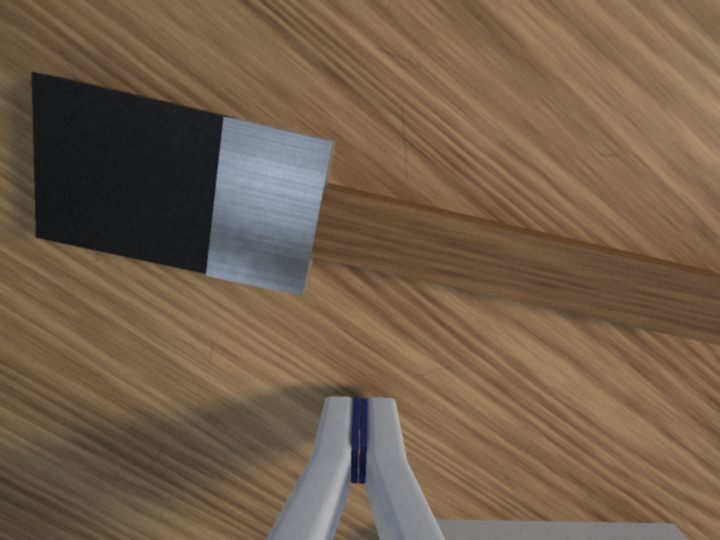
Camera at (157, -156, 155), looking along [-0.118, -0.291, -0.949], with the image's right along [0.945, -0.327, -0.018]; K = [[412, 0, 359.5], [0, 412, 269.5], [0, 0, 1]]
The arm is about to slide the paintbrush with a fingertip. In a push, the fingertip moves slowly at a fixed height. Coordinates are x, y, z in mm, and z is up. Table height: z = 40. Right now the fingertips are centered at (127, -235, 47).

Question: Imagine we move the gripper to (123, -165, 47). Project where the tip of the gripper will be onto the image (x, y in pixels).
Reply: (257, 213)

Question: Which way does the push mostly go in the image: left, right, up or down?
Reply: up

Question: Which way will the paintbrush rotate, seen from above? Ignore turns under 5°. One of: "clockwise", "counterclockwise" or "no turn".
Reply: clockwise

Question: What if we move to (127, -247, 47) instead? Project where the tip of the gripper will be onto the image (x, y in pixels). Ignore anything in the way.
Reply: (372, 447)
